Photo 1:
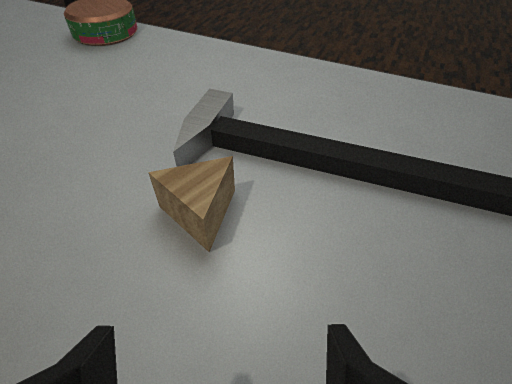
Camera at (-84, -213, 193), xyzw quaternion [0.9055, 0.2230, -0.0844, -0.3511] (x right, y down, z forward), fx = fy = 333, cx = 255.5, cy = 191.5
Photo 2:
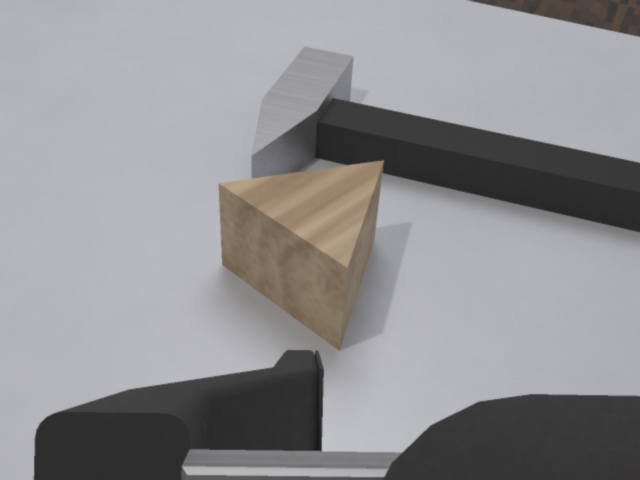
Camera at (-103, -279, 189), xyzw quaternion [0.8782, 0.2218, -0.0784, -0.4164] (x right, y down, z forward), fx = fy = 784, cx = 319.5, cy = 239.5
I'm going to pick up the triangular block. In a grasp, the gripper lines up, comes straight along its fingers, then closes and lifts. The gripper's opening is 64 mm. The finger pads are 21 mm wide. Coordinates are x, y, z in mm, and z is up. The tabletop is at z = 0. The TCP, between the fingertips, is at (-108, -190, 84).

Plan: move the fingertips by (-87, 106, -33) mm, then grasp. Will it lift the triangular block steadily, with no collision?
No.
